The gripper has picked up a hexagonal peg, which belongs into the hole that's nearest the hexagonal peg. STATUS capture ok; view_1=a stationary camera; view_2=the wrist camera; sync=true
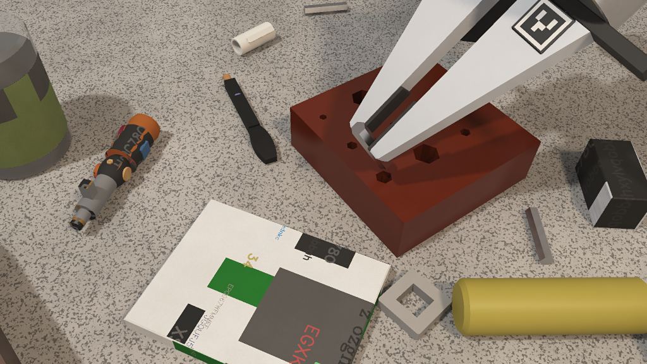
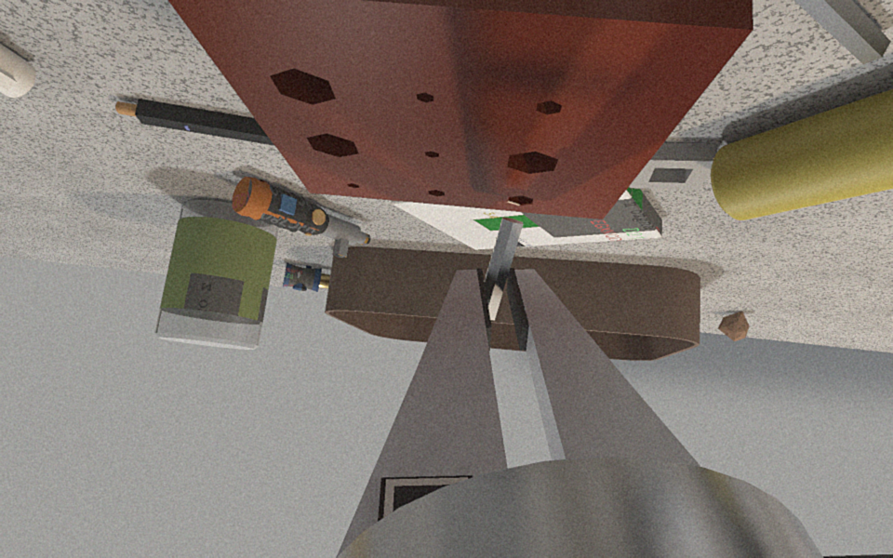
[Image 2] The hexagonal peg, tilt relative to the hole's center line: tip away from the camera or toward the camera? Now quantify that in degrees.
28° toward
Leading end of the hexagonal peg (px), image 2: (512, 220)
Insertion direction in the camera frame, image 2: [0.10, -0.97, 0.20]
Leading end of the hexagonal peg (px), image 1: (385, 163)
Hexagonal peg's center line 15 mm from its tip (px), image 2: (498, 267)
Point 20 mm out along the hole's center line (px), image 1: (388, 147)
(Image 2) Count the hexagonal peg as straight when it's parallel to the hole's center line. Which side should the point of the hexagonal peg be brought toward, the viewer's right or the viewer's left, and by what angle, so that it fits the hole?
The viewer's left, 12°
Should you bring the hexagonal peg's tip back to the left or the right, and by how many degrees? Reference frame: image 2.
The left, 12°
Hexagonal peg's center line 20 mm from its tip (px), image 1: (368, 141)
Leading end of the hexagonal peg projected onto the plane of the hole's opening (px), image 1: (383, 172)
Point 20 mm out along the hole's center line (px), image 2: (515, 265)
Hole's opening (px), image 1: (384, 176)
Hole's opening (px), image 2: (520, 200)
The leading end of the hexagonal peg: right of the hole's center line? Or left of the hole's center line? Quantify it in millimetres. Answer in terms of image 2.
1.9 mm left
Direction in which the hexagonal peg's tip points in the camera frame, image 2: [0.25, -0.92, -0.29]
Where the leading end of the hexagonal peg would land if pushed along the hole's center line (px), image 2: (514, 198)
